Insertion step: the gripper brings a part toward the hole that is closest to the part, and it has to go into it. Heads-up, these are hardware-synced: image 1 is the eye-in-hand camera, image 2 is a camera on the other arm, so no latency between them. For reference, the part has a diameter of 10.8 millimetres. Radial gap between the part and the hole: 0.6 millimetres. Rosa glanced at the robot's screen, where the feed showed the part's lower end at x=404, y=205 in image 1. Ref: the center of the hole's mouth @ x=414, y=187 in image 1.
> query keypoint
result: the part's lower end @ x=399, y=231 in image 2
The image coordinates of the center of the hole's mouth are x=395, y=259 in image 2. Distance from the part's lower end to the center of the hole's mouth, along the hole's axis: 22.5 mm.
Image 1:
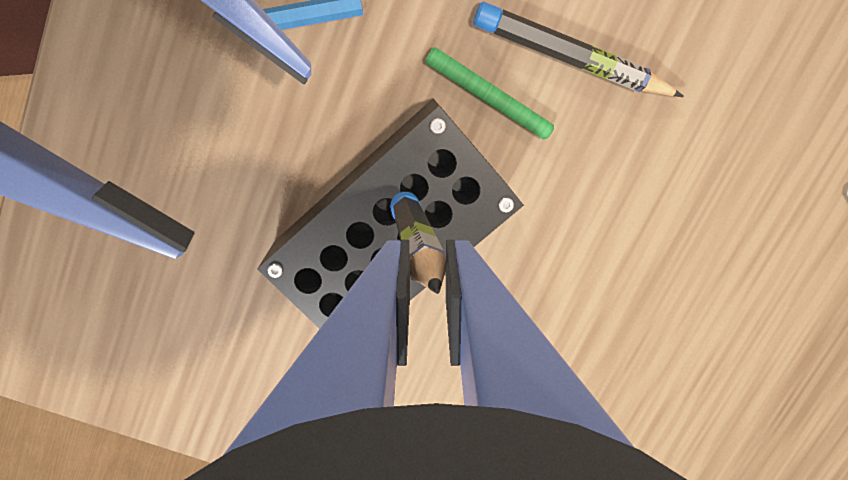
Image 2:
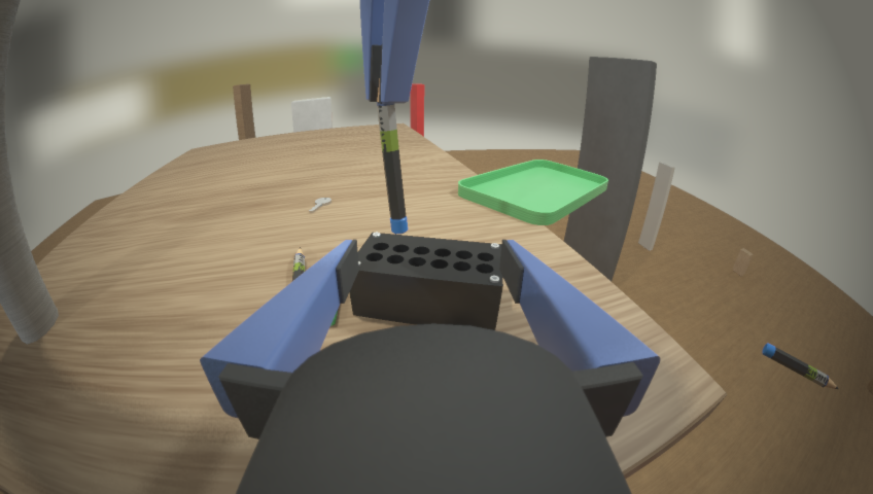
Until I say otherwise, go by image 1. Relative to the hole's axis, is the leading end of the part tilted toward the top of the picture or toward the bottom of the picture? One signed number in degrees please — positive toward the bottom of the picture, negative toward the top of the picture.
3
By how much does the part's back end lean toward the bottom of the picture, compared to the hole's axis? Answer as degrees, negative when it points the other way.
-3
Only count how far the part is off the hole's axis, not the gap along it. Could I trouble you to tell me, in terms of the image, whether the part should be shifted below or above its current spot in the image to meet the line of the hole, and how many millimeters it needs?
Above, 2 mm
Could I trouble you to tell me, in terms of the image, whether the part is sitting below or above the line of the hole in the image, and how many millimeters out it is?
Below, 2 mm
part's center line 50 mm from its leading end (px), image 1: x=416, y=236
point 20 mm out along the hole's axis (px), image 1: x=415, y=199
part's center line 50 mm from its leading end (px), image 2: x=391, y=155
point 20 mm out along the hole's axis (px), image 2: x=394, y=233
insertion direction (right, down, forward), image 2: [-0.01, 0.88, 0.47]
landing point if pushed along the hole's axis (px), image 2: x=401, y=261
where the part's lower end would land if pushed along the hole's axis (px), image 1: x=404, y=192
